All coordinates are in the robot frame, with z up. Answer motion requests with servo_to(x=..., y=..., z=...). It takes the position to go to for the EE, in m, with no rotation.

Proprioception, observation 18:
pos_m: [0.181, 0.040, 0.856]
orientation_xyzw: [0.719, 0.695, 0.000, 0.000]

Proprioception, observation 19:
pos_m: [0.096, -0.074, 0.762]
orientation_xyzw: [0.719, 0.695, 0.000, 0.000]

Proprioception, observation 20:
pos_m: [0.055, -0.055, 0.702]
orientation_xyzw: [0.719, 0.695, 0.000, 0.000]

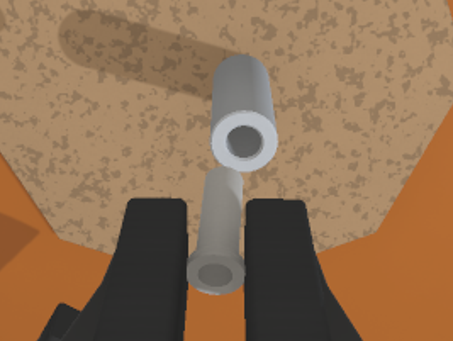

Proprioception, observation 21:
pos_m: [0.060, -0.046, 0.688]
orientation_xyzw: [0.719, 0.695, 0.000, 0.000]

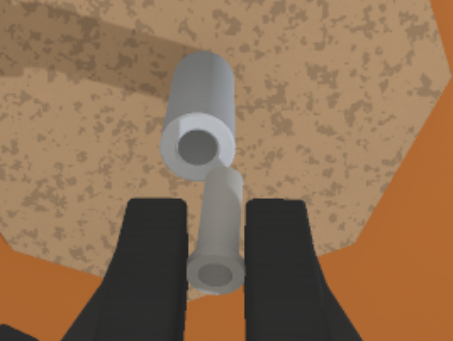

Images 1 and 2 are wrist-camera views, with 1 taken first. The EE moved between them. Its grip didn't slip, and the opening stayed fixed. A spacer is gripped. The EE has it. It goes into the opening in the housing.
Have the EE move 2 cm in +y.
servo_to(x=0.060, y=-0.026, z=0.688)
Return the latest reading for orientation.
[0.719, 0.695, 0.000, 0.000]
